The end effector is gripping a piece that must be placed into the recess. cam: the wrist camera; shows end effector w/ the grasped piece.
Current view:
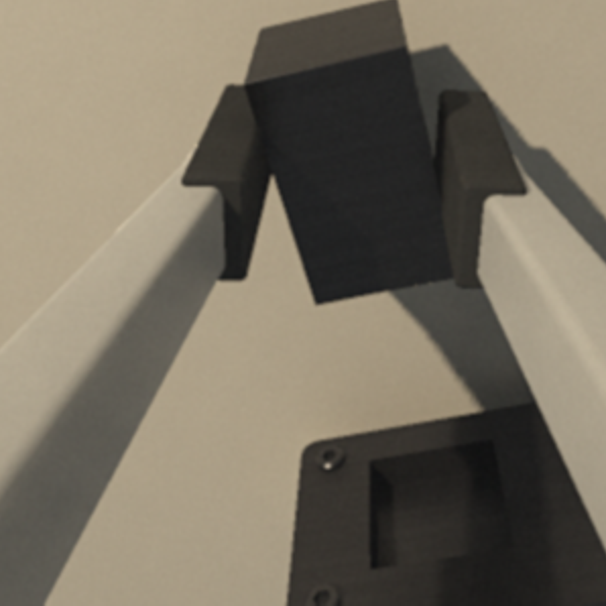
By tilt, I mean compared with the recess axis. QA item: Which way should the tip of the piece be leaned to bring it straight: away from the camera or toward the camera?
The tip should be leaned 4.4° toward the camera.

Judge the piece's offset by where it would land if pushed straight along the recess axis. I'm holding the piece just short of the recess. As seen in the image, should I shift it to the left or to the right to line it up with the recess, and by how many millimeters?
To the left, 2 mm

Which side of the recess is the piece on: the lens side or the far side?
the far side
